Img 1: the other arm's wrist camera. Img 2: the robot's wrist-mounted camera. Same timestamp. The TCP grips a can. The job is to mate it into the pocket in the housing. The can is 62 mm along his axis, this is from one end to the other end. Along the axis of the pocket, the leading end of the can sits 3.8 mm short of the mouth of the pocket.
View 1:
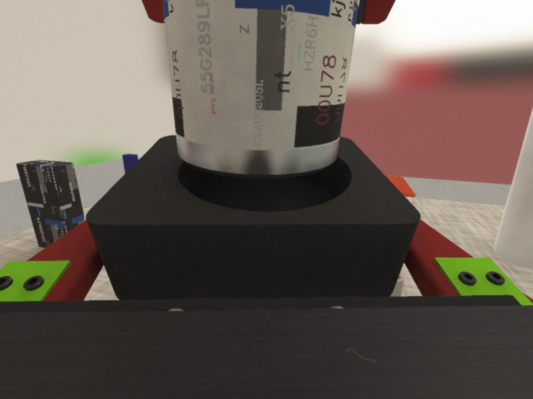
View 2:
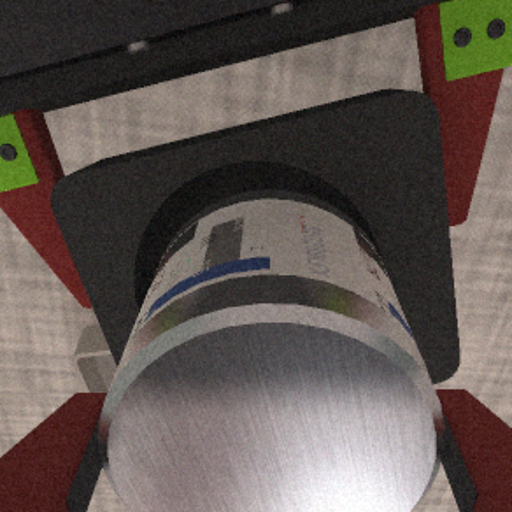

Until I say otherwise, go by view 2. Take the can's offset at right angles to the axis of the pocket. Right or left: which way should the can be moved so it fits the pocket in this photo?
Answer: left

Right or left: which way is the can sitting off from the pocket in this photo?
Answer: right

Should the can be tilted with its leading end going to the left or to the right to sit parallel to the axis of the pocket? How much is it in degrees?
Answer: right, 1 deg

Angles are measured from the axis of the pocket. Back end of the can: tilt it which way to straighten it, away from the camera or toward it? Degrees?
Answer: Toward the camera, 6°

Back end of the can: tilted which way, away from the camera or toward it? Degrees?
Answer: Away from the camera, 6°

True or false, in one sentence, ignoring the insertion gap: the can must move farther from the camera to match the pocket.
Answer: False, it must not move farther from the camera.
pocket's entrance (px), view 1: [265, 165]
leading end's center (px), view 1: [258, 154]
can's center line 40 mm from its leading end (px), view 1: [260, 37]
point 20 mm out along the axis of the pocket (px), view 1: [266, 113]
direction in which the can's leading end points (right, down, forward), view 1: [-0.04, 0.91, 0.41]
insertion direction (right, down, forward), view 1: [-0.02, 0.86, 0.50]
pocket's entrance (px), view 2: [259, 293]
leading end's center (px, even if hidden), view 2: [272, 304]
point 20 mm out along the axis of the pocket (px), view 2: [258, 321]
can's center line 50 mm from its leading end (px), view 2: [273, 423]
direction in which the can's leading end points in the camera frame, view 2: [-0.03, -0.57, 0.82]
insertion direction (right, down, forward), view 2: [-0.03, -0.48, 0.88]
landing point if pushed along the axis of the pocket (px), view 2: [272, 299]
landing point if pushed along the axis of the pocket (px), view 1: [258, 163]
